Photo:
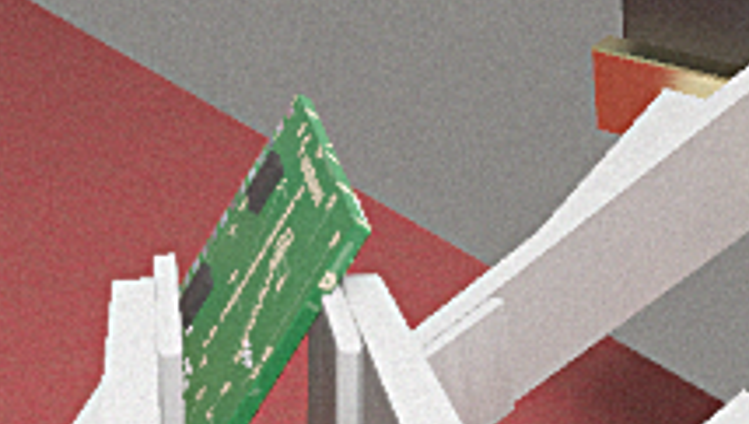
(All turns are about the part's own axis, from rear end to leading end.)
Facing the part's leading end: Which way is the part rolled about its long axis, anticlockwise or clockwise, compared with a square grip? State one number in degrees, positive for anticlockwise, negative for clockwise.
+31

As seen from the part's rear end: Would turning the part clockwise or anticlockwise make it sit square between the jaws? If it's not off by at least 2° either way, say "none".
anticlockwise

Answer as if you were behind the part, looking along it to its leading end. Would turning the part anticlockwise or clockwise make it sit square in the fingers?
anticlockwise

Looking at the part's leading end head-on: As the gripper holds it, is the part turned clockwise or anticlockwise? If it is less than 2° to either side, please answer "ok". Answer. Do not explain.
anticlockwise
